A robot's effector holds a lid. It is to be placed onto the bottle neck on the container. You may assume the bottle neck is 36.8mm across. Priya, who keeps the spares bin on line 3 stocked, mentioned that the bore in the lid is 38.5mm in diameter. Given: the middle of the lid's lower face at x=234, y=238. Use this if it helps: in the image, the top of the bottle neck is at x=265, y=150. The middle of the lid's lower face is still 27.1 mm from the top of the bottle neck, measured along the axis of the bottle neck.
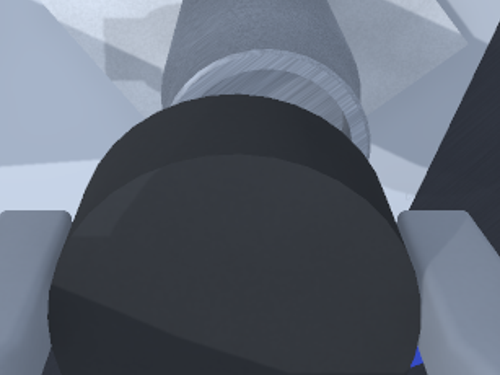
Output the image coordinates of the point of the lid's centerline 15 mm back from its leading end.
x=234, y=316

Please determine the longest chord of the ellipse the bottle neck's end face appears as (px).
202 px

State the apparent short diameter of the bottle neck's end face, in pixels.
183 px

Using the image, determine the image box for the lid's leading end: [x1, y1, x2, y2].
[79, 93, 390, 367]

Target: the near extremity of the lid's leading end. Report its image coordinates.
x=226, y=93

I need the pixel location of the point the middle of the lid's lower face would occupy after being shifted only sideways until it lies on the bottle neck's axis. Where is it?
x=274, y=245

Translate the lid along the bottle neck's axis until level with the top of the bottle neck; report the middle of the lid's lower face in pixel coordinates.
x=234, y=144

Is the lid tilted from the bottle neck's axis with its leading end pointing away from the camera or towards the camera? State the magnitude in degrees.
0°

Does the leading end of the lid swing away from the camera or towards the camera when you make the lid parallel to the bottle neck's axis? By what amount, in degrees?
0°

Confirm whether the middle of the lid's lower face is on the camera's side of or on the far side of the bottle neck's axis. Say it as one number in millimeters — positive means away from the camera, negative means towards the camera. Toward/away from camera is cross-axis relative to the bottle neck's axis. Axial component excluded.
-1.5
